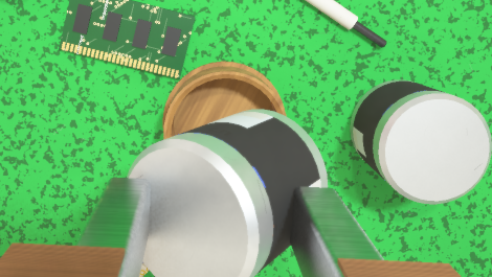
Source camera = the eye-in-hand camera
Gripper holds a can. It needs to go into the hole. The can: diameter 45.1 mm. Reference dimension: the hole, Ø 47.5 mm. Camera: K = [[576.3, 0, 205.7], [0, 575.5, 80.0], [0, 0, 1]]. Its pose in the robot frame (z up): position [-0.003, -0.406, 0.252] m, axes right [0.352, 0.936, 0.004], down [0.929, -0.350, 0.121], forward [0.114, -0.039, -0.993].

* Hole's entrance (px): [226, 133]
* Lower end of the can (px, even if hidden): [266, 173]
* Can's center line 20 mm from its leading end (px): [236, 191]
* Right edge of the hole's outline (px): [281, 133]
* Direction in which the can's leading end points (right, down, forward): [0.56, -0.14, 0.82]
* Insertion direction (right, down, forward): [0.00, -0.12, 0.99]
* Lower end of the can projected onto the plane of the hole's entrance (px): [253, 138]
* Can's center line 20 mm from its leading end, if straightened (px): [274, 192]
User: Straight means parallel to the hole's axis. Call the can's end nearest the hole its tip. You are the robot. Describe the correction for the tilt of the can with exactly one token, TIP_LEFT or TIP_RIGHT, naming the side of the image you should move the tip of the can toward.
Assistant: TIP_LEFT
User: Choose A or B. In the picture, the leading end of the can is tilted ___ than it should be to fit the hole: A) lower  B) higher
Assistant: B
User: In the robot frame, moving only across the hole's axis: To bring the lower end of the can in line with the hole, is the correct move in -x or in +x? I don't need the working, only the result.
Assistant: -x
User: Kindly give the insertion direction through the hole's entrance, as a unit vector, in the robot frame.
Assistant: [0.00, 0.00, -1.00]
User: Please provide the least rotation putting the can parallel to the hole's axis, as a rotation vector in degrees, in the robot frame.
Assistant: [-33, 10, 0]
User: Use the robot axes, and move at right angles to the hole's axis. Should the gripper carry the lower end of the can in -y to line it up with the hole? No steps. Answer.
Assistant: Yes
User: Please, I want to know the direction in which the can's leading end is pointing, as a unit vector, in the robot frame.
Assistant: [0.16, 0.54, -0.83]
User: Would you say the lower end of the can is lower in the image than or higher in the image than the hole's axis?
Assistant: Lower
